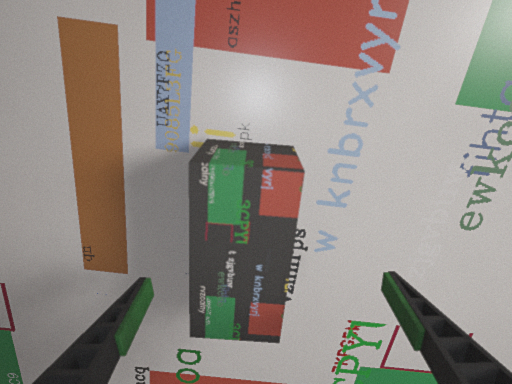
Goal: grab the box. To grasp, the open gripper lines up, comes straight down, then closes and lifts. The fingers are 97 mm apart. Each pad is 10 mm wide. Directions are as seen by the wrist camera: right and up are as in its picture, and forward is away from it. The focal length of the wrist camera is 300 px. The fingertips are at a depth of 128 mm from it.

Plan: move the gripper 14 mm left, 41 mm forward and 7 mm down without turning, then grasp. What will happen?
It's held firmly, and lifts cleanly.
